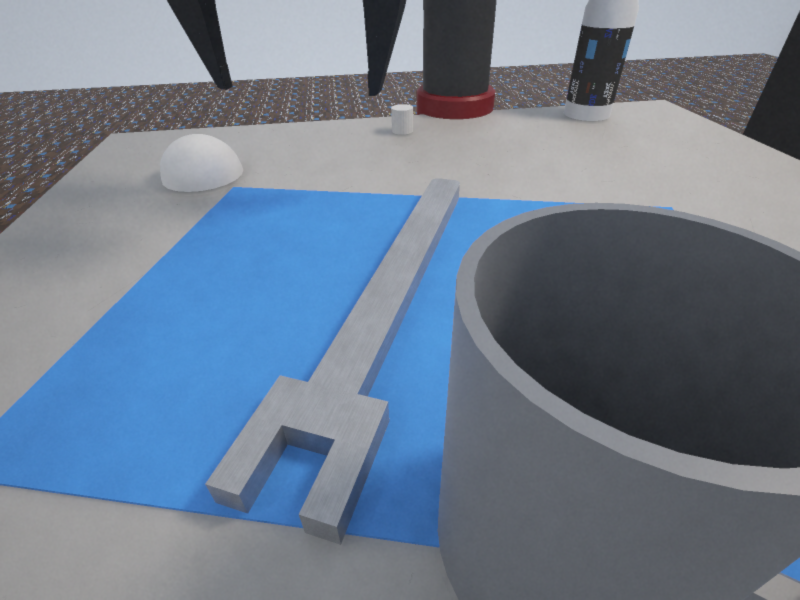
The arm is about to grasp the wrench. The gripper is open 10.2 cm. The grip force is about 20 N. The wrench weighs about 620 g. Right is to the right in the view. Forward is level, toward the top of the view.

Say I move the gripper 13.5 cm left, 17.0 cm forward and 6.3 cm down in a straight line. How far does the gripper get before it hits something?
All the way
